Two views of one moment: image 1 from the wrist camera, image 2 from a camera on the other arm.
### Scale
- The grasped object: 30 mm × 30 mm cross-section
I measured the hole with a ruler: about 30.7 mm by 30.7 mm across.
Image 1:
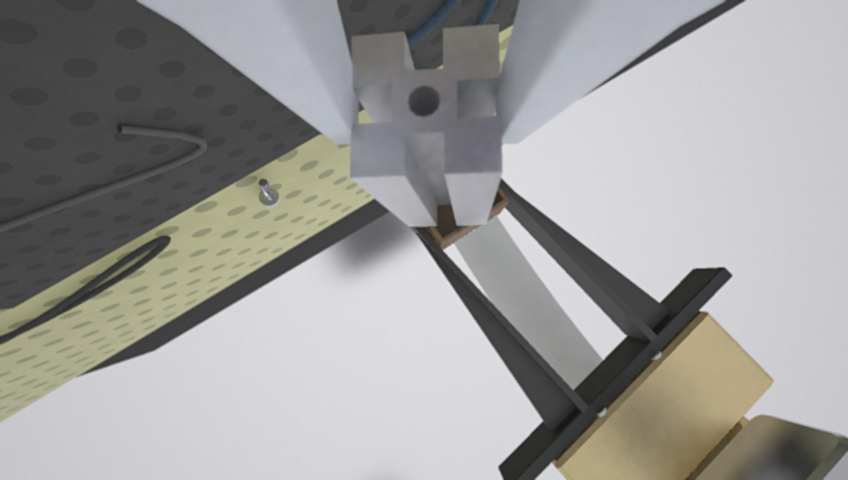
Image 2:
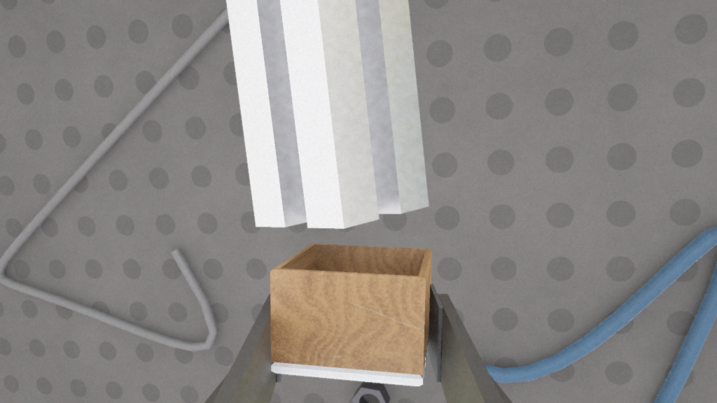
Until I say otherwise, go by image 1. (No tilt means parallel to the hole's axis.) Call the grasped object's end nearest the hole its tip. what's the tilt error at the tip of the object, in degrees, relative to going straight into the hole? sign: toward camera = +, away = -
-5.4°

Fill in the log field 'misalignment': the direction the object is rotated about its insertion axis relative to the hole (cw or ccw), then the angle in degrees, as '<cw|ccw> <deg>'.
cw 32.6

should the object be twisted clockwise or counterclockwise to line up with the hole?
counterclockwise

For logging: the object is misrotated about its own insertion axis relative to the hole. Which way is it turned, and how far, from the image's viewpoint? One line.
clockwise 32.6 degrees

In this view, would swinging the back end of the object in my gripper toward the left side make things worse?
Yes

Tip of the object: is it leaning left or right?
Right.

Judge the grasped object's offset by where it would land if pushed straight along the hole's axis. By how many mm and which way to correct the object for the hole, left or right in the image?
2.8 mm right

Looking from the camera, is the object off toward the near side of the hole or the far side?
Near side

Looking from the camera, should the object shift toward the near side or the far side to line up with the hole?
Far side

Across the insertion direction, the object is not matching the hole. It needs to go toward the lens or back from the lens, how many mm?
Back from the lens, 3.2 mm.
